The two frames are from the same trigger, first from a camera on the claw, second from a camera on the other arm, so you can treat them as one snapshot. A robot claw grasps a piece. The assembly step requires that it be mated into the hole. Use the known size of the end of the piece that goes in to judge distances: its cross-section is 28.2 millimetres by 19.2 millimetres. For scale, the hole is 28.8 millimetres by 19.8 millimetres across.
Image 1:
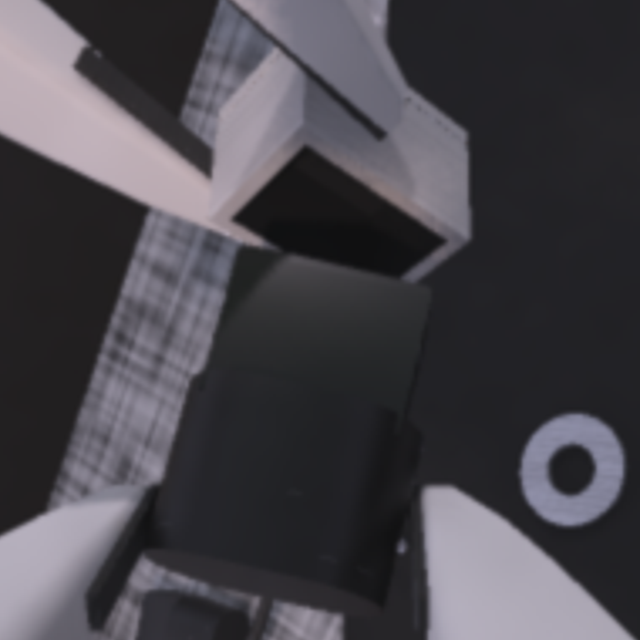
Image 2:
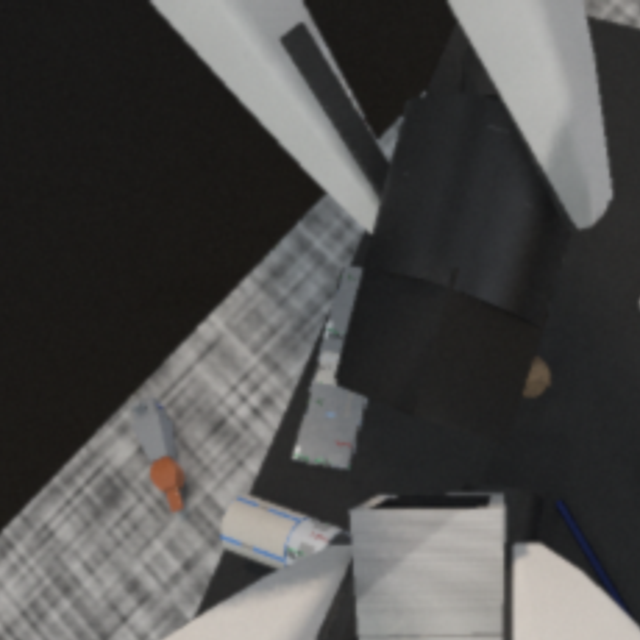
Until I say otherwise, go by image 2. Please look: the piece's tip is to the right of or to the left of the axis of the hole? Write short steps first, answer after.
Tip at (417, 414), hole at (435, 501)
Gap along the axis ≈ 15.1 mm
Pushed straight in, it lands at (421, 502)
Its miss has a component of 13.3 px left
Scale that way ≈ 5.63 px/mm
Offset = 13.3 / 5.63 = 2.4 mm
Answer: left

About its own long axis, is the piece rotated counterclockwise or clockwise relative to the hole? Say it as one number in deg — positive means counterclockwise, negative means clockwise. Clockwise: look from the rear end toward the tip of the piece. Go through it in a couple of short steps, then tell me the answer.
Across its tip, its midline runs from (372, 400) to (459, 428)
Matched to the hole, that would run from (366, 397) to (468, 432)
So it's rolled about 38° counterclockwise
Answer: +38

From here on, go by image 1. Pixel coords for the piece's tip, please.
(338, 293)

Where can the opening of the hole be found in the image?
(340, 230)

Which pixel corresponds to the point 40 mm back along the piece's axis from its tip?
(273, 546)

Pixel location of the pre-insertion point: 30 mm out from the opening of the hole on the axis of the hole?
(334, 386)

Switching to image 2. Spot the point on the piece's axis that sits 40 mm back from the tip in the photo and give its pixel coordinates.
(487, 173)

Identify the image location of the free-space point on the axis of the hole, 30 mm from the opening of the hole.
(427, 324)

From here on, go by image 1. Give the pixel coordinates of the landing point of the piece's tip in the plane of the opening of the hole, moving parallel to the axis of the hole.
(341, 217)
